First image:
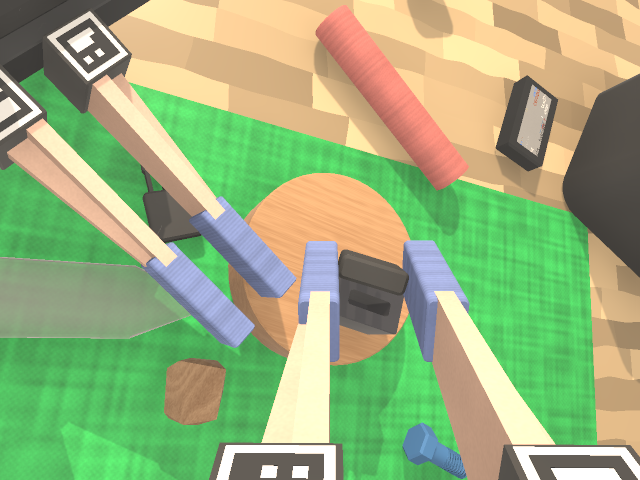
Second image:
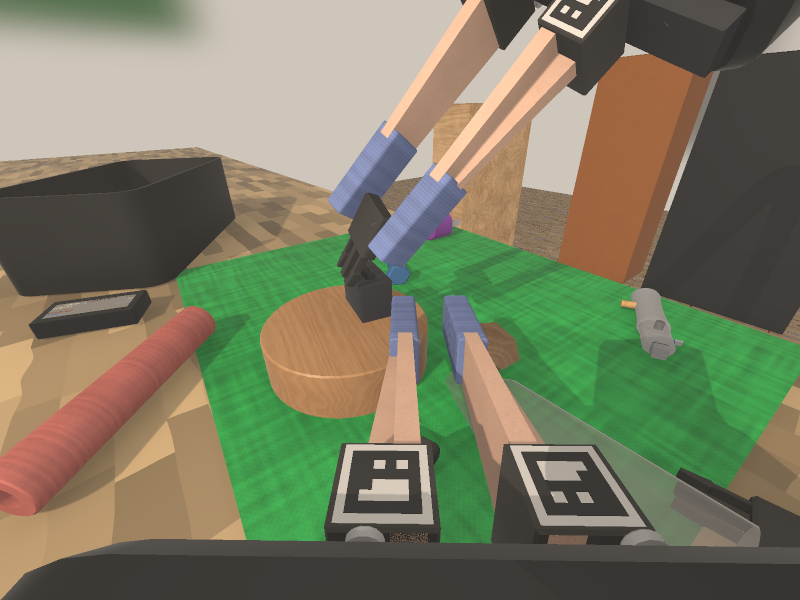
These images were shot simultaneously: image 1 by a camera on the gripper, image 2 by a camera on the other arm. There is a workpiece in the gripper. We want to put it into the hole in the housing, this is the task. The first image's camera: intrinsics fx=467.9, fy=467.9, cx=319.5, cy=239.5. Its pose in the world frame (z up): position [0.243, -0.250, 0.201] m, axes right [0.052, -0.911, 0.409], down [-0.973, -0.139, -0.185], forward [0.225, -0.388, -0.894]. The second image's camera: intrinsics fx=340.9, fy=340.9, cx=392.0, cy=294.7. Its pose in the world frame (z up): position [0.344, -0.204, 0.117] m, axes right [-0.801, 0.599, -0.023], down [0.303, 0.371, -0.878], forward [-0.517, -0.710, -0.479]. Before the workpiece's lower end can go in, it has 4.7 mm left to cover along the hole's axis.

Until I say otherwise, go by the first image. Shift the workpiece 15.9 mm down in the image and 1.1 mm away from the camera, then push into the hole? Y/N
No. Swing the workpiece's tail end 10° up in the image and 28° away from the camera, pivoting on its tip. Turn it 2° clockwise, as seen from its tail end. Then make that move, and push it straight in.

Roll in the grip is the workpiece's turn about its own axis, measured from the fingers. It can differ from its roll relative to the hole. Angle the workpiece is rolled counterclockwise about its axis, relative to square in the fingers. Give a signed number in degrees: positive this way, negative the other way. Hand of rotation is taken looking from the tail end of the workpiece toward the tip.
-17
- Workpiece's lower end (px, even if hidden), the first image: (364, 261)
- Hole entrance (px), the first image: (369, 303)
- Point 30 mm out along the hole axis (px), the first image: (416, 297)
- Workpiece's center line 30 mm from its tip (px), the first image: (371, 271)
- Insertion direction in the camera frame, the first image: [-0.41, 0.18, 0.89]
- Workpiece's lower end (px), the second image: (345, 275)
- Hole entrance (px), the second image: (366, 272)
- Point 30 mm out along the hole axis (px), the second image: (362, 214)
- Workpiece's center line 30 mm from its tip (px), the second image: (371, 223)
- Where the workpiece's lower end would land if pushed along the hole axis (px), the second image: (345, 284)
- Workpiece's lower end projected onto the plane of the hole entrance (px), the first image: (358, 262)
